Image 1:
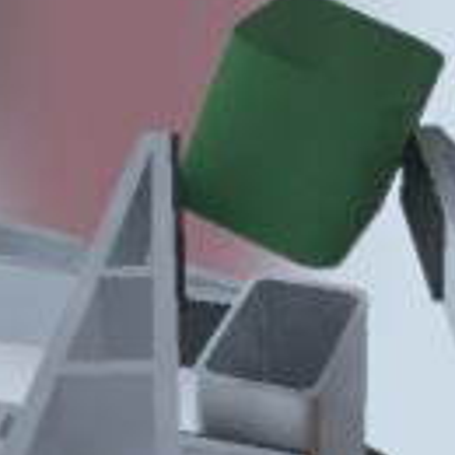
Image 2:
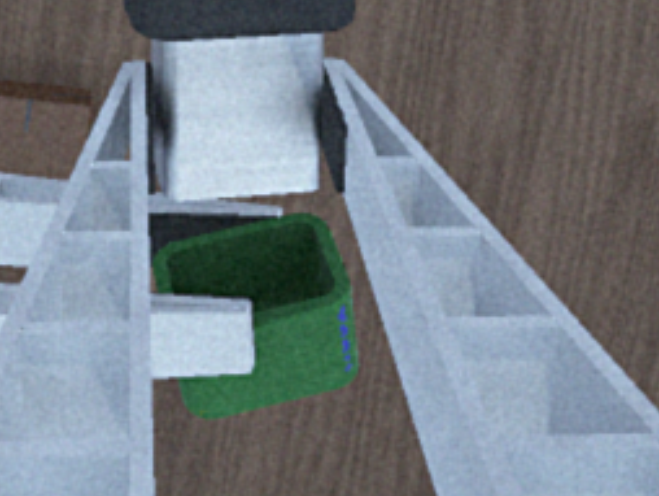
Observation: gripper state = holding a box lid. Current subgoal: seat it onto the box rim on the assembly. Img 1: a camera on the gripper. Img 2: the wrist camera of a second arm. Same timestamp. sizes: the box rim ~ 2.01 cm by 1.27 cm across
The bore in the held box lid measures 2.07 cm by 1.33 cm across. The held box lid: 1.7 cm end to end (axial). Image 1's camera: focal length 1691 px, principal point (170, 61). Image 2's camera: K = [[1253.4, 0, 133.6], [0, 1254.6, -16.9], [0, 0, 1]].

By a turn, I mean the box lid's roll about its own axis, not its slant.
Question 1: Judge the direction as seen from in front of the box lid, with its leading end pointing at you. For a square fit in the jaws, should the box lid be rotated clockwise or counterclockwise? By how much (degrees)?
clockwise, 21.6°

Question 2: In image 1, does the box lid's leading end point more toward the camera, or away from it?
away

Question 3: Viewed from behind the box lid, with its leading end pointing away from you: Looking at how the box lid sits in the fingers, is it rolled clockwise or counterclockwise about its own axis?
clockwise

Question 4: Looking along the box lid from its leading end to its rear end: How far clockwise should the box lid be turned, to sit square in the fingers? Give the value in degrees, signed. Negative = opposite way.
21.6
